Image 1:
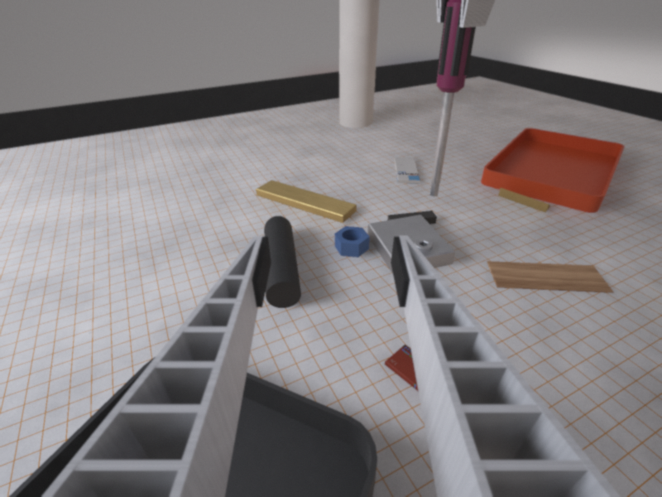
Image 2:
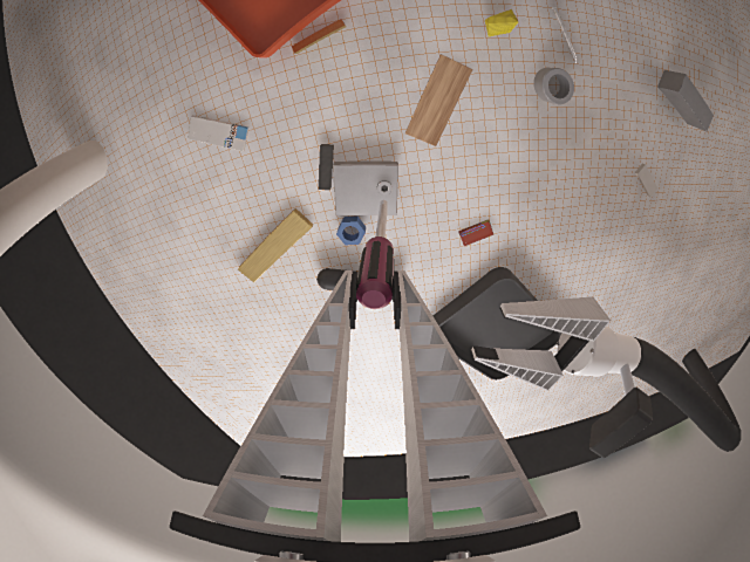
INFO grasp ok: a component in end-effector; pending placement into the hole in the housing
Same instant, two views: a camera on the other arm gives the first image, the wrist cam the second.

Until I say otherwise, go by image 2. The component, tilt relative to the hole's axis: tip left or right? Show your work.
Tip at (383, 203)
50 mm back along its center line: (380, 230)
If it were straight, that would be at (384, 232)
The difference has a component of 3.4 px left
At about 1.55 px/mm, that's 3.4 / 1.55 = 2.2 mm
Its rear end leans asin(2.2 / 50) = 3° that way, so its tip points right
So: right

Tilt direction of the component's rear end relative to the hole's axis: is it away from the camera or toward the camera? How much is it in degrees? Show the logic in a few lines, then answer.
If it were straight, the component would be seen about 22° from end-on
It's seen about 21° from end-on
Its rear end leans 22 - 21 = 1° toward the camera, so its tip points away from the camera
So: toward, 1°

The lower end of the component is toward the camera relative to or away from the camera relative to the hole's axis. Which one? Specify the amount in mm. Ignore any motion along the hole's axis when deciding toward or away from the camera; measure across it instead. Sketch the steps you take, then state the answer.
Image 2: tip at (383, 203), hole at (384, 188)
Image 1: tip at (433, 195), hole at (423, 243)
Let g be the gap along the axis, d the offset away from image 2's camera, and s the offset to the right in image 2
s ≈ -0.9 mm
In image 2 it looks 11.4 mm out along the axis: 0.34 g + 0.94 d = 11.4
In image 1 it looks 35.9 mm out along the axis: 0.83 g - 0.31 d - 0.47 s = 35.9
Solving: g = 41.6 mm, d = -2.9 mm
So: toward, 2.9 mm

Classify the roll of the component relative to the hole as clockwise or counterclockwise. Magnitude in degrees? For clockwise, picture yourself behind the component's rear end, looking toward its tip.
Hard to tell from this view: somewhere between 33° clockwise and 7° counterclockwise. I'd look again from closer, or from another side.
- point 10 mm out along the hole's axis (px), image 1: (425, 232)
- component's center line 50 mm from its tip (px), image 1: (444, 125)
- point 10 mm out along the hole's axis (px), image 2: (384, 192)
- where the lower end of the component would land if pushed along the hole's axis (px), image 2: (383, 185)
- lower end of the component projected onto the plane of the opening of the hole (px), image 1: (426, 242)

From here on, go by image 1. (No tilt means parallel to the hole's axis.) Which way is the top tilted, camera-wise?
Away from the camera.

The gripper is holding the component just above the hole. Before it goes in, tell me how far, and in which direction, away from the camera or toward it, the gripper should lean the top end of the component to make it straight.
3 degrees, toward the camera
